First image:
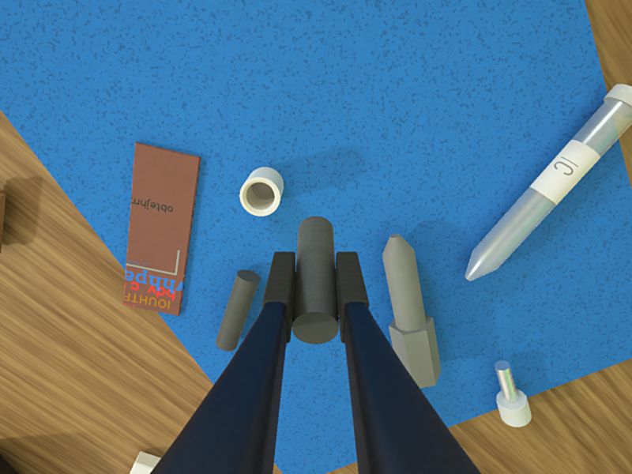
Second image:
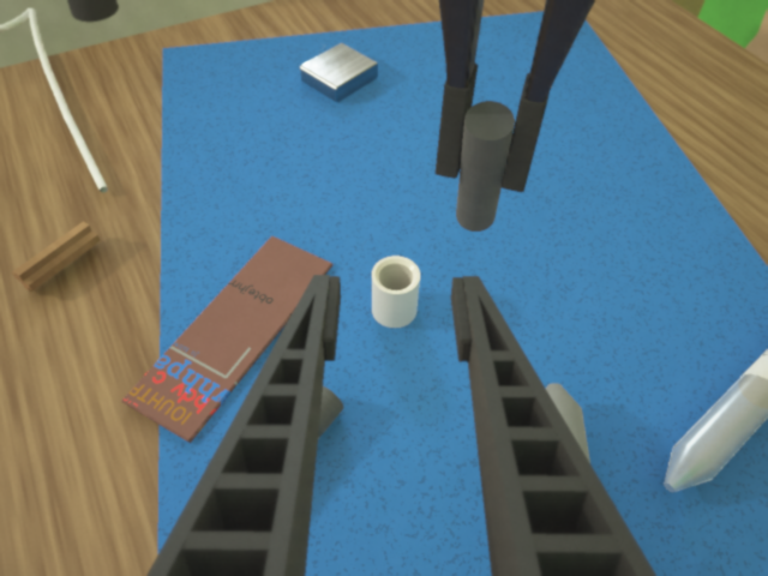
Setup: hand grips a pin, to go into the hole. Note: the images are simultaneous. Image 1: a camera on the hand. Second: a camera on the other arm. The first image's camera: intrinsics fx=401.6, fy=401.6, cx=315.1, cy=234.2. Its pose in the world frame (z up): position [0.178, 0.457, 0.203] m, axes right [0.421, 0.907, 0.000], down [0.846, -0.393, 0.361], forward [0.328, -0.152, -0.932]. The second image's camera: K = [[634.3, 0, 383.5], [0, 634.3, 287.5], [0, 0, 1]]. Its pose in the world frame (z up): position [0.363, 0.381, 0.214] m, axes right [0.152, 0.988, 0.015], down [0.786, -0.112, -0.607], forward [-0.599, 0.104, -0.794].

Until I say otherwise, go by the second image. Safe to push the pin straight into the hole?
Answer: Not yet. Tilt the pin's back end 2 degrees right and 13 degrees to the far side, pivoting on its tip. Shift the pin 25 mm left and 5 mm to the far side. Then slide it straight in.

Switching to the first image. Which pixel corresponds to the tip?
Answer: (315, 230)

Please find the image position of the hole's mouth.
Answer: (259, 197)

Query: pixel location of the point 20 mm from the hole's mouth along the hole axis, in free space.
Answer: (253, 210)

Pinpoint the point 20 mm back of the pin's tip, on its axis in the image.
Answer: (315, 265)

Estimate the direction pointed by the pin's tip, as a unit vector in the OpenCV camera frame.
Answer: [0.00, -0.57, 0.82]

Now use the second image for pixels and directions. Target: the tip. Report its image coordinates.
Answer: (475, 214)

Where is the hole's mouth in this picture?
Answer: (396, 274)

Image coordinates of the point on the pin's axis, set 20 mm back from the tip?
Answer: (480, 179)

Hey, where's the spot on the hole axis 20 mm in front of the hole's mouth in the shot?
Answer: (397, 240)

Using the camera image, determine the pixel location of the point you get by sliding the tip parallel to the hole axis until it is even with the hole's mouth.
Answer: (461, 291)

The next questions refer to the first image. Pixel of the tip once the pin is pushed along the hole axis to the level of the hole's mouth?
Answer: (315, 198)
